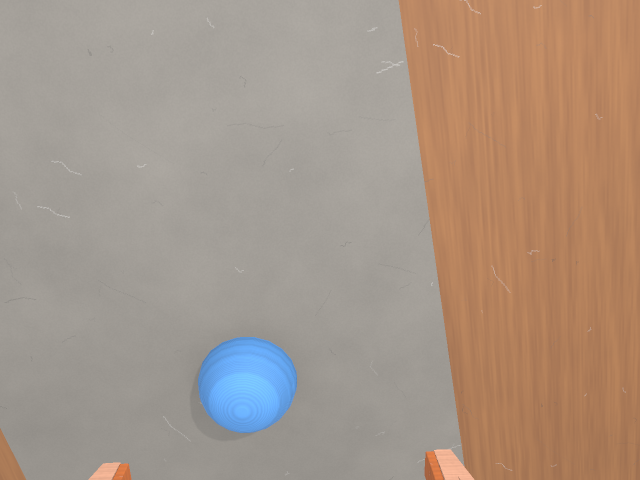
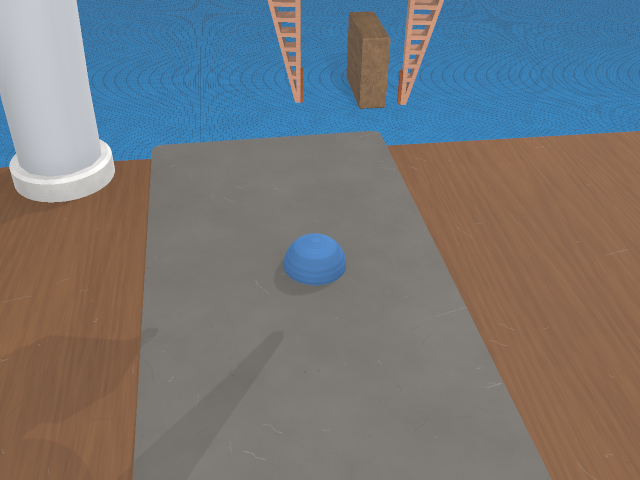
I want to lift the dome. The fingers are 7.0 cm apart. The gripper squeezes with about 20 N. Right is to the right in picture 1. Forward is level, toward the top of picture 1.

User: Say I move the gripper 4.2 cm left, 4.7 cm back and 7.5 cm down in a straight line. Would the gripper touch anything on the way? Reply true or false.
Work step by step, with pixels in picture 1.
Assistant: Path of the gripper's tip: (279, 468) to (190, 424)
Height above the table: 11.5 cm to 4.0 cm
Nothing is in the way.
Answer: false
